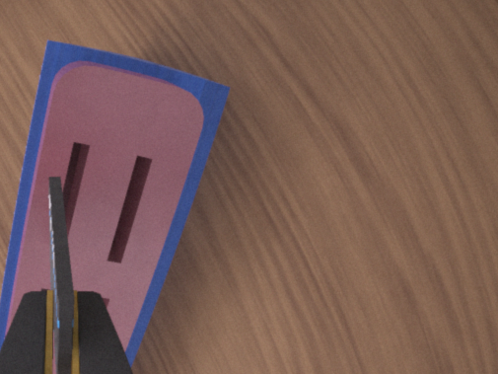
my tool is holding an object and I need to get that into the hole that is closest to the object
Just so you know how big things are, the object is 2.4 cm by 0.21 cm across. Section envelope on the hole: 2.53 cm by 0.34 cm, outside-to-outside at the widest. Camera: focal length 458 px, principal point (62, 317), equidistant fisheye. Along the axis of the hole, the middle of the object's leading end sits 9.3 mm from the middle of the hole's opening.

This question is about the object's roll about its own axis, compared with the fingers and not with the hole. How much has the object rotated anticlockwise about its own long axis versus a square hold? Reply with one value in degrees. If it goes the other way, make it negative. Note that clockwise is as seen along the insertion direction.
0
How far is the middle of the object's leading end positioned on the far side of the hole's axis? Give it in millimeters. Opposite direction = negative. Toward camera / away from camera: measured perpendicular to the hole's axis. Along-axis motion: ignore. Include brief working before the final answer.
Leading end at (54, 230), hole at (68, 200)
Gap along the axis ≈ 9.3 mm
Pushed straight in, it lands at (53, 212)
Its miss has a component of 10.0 px further from the camera
Scale that way ≈ 4.36 px/mm
Offset = 10.0 / 4.36 = 2.3 mm
=> 2.3
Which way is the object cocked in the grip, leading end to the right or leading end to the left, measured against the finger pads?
left
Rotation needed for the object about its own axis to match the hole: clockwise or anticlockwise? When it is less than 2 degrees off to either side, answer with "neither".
clockwise
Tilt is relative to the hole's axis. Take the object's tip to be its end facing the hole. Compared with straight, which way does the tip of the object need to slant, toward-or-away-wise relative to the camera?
Away from the camera
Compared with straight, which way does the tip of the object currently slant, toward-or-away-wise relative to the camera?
Toward the camera
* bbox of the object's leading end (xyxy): [48, 175, 60, 277]
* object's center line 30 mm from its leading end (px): (64, 349)
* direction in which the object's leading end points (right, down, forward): [-0.06, -0.71, 0.70]
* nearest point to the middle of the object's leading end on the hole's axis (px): (71, 218)
